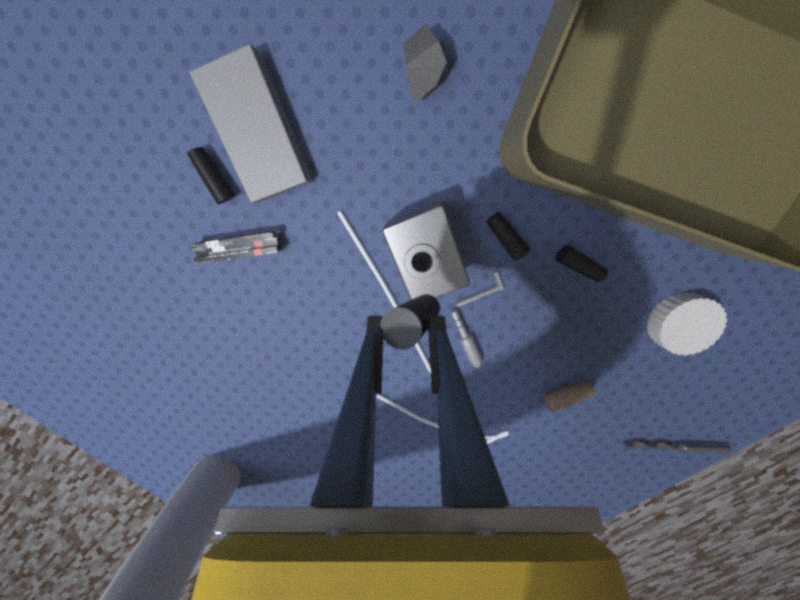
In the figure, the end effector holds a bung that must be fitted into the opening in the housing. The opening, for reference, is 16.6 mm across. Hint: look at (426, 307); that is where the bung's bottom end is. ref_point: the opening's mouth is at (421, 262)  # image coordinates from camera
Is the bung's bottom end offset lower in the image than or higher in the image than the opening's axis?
lower

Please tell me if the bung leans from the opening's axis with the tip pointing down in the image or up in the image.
down

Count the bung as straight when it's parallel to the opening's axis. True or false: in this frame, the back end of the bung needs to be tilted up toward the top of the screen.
False

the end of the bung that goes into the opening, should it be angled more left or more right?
left

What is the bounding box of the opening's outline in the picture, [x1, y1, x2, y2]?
[411, 251, 432, 272]

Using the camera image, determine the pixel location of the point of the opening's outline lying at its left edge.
(411, 261)

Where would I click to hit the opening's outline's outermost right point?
(432, 262)

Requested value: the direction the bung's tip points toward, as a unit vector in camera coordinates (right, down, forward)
[0.32, -0.17, 0.93]

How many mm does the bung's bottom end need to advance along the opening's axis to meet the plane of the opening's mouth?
Can't tell exactly when looking along the axis: roughly 84 to 110 mm. A side view would settle it.

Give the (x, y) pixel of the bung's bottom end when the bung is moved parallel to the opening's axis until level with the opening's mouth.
(421, 265)
